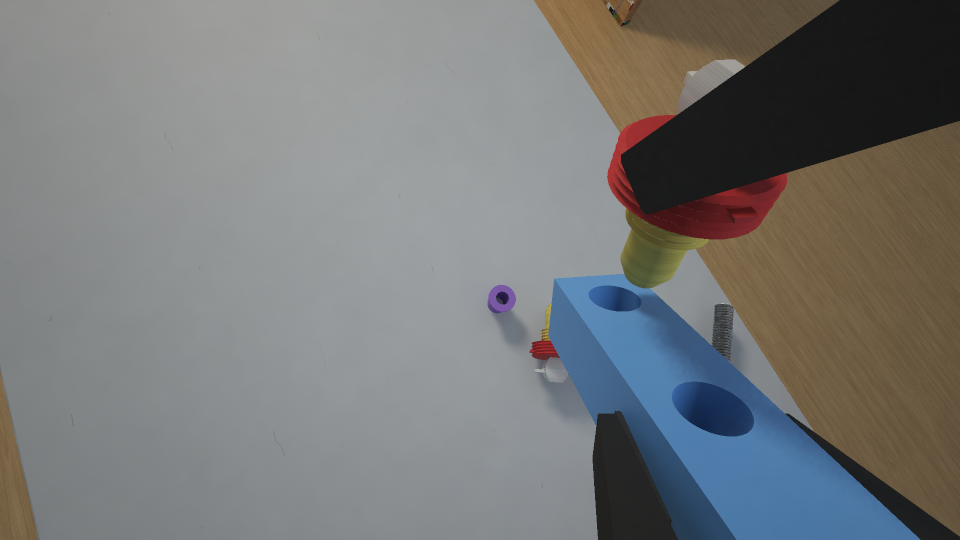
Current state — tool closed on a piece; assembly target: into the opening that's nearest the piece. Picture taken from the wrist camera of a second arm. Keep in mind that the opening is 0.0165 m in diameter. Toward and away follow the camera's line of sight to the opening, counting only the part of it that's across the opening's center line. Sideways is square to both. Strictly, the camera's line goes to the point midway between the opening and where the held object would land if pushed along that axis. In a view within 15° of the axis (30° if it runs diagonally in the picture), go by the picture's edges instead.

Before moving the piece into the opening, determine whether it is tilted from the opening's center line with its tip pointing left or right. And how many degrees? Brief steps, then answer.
Tip at [641, 275]
50 mm back along its center line: [711, 129]
If it were straight, that would be at [676, 106]
The difference has a component of 35.6 px right
At about 4.46 px/mm, that's 35.6 / 4.46 = 8.0 mm
Its rear end leans asin(8.0 / 50) = 9° that way, so its tip points left
Answer: left, 9°

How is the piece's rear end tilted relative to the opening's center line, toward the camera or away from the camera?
toward

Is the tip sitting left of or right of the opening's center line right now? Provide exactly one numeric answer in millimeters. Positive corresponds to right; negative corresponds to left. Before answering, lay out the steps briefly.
Tip at [641, 275], opening at [614, 297]
Gap along the axis ≈ 8.5 mm
Pushed straight in, it lands at [636, 298]
Its miss has a component of 22.1 px right
Scale that way ≈ 3.3 px/mm
Offset = 22.1 / 3.3 = 6.7 mm
Answer: 6.7
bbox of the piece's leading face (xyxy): [624, 263, 659, 288]
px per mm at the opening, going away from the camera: 1.5
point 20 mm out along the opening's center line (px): [624, 240]
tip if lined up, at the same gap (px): [618, 274]
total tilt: 20°
